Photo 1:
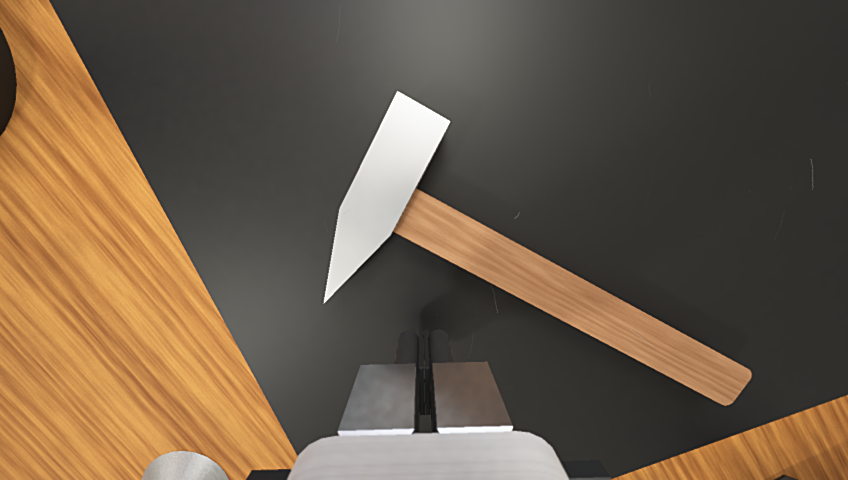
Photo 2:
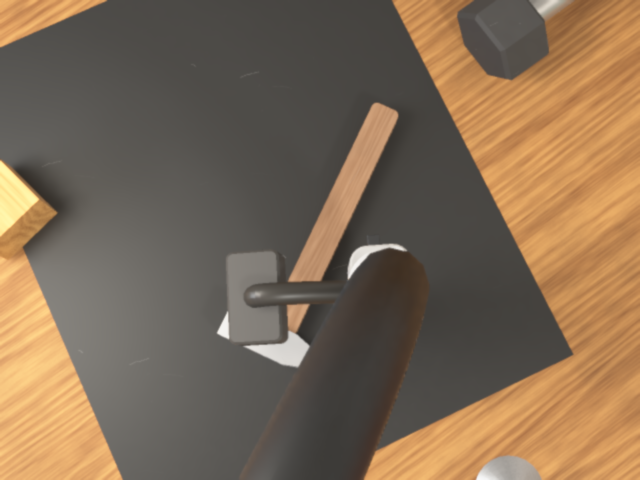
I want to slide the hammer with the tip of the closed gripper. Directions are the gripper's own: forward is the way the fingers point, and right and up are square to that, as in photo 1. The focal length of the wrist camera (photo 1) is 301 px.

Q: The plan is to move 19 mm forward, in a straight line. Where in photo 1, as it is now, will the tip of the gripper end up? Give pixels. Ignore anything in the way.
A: (423, 331)

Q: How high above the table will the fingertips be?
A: -5 mm

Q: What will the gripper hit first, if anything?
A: The table

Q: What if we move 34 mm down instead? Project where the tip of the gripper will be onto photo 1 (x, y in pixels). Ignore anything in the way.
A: (425, 409)

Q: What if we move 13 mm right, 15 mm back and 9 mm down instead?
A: (452, 382)

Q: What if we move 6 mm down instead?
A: (424, 359)
